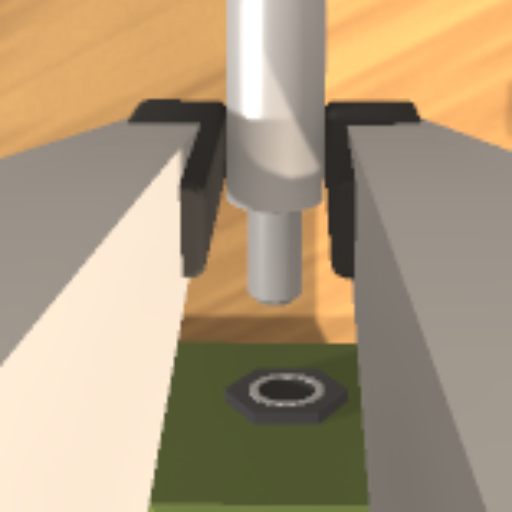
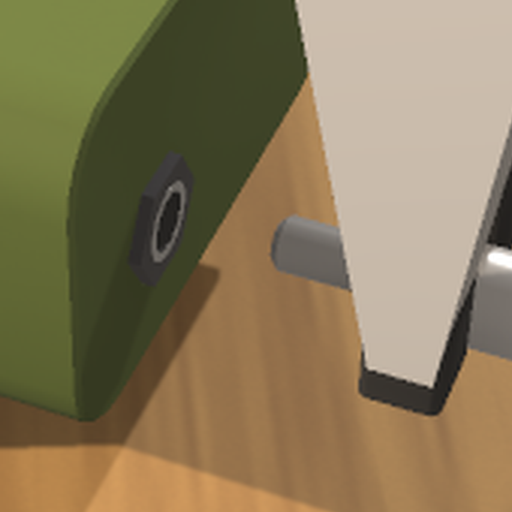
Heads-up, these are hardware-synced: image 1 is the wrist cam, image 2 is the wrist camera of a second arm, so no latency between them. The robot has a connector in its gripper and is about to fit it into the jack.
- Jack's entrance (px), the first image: [286, 389]
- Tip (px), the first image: [274, 298]
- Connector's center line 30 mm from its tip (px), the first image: [276, 10]
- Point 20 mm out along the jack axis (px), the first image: [285, 211]
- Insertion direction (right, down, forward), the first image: [0.00, 0.98, 0.18]
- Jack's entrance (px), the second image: [168, 221]
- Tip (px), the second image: [277, 240]
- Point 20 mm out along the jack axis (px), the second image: [366, 279]
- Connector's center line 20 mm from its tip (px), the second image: [479, 296]
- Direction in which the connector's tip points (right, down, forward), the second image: [-0.94, -0.27, 0.22]
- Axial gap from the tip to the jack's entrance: 10.7 mm
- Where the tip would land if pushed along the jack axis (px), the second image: [173, 210]
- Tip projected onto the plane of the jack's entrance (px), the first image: [275, 391]

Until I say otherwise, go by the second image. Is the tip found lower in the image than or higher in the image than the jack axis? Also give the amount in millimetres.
Higher, 1.2 mm

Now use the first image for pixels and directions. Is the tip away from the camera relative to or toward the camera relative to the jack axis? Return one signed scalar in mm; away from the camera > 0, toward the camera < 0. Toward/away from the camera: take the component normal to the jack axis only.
-0.5
